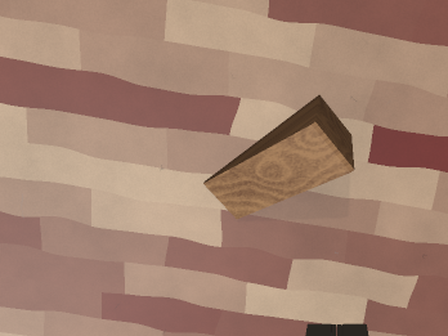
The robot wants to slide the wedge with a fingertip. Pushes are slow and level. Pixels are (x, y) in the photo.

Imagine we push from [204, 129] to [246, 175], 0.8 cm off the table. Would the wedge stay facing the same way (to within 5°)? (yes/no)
no
